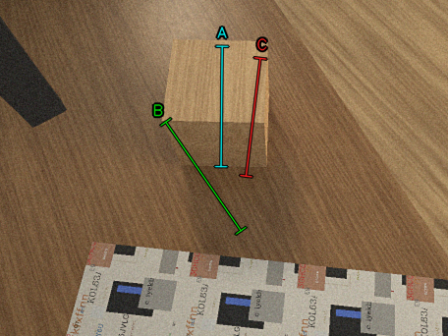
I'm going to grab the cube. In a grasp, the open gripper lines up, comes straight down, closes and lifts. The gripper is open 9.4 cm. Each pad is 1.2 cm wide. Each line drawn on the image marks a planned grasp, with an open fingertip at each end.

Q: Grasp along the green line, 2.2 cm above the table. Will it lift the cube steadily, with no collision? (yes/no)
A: no
